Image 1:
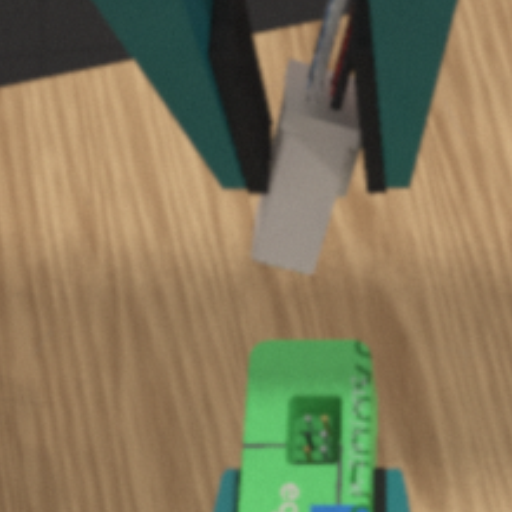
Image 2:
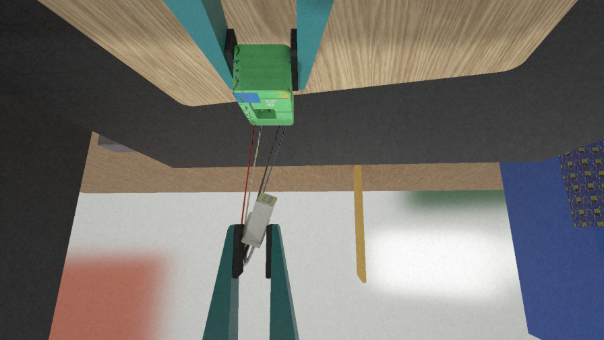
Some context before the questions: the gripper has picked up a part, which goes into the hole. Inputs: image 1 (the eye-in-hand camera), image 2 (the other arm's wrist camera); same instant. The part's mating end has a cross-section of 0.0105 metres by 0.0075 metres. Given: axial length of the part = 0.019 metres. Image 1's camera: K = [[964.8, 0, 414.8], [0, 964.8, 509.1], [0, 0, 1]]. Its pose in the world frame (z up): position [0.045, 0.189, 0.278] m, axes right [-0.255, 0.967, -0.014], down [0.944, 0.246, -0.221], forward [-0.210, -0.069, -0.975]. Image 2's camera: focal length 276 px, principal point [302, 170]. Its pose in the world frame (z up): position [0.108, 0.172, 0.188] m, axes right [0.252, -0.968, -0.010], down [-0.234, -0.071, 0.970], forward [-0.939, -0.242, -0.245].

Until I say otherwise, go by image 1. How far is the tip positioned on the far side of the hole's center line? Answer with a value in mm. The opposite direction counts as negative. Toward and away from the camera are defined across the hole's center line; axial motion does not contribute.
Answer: 9.5
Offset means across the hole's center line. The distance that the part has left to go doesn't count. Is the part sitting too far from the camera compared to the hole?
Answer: Yes
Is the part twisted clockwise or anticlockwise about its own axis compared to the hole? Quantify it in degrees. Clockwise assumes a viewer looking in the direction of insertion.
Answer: 0 deg
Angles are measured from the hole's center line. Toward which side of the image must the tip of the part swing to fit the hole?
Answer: Right
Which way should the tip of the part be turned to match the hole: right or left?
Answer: Right
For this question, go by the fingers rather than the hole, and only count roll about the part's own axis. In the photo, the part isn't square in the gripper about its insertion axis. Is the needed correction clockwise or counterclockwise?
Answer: Clockwise
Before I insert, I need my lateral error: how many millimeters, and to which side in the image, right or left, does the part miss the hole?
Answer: 2.7 mm, right
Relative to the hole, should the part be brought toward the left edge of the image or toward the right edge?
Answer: It should be brought toward the left edge.
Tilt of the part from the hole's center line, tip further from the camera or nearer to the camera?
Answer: nearer
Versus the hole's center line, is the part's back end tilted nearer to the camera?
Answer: no
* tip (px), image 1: [283, 244]
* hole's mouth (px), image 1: [314, 429]
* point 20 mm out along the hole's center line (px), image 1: [295, 366]
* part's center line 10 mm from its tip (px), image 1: [303, 170]
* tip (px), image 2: [267, 198]
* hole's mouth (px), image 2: [265, 114]
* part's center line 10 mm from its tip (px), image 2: [260, 219]
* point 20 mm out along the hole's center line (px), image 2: [264, 164]
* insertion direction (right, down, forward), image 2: [0.00, -0.99, 0.14]
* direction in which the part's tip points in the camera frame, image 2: [0.34, -0.91, -0.26]
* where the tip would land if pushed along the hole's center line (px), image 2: [268, 122]
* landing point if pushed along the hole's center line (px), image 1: [316, 369]
